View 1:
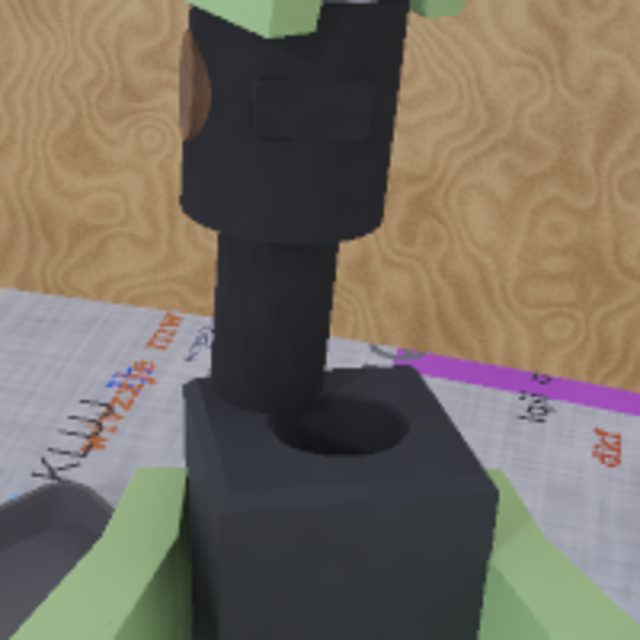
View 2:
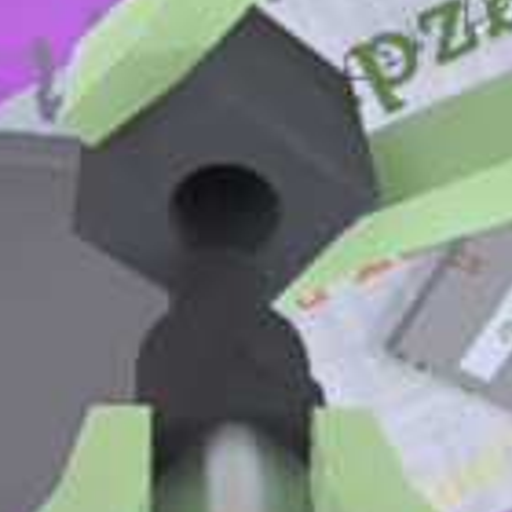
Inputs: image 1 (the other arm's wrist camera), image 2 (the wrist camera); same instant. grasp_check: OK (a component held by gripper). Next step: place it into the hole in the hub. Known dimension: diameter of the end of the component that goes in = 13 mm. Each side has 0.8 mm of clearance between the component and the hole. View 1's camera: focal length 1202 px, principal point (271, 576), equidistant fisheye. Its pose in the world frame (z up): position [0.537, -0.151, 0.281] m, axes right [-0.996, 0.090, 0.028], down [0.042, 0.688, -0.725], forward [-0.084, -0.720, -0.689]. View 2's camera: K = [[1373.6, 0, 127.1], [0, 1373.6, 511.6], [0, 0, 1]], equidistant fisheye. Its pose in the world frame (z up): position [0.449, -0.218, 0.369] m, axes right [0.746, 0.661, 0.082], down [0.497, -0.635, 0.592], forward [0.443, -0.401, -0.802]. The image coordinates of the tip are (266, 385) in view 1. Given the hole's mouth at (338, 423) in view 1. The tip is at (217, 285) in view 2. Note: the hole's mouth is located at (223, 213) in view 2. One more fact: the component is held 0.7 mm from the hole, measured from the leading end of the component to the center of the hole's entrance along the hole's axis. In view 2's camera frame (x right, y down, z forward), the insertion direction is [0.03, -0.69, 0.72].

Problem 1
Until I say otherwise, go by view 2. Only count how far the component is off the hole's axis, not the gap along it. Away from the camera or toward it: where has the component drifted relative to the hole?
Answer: Away from it
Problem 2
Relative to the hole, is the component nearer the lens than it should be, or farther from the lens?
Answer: Farther
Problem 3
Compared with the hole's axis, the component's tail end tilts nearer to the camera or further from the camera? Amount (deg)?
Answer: Nearer, 5 degrees
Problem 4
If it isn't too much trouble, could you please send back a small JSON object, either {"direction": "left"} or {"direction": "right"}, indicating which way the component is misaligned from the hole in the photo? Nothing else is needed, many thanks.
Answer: {"direction": "left"}
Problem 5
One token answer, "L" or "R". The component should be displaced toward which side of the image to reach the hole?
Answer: R
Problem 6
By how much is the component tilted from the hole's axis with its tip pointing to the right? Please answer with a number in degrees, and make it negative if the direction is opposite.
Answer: -1
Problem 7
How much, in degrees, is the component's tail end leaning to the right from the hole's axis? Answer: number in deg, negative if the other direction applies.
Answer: 1
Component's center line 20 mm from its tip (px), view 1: (280, 223)
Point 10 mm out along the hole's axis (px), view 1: (341, 338)
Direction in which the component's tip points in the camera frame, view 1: [-0.08, 0.79, 0.61]
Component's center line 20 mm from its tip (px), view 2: (222, 362)
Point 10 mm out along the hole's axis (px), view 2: (225, 253)
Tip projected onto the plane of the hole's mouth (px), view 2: (217, 282)
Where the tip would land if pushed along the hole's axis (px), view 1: (266, 391)
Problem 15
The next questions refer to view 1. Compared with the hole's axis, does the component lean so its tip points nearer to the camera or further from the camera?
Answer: Further
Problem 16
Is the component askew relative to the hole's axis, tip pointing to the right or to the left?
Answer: Left
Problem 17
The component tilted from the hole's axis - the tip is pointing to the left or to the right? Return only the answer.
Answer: Left
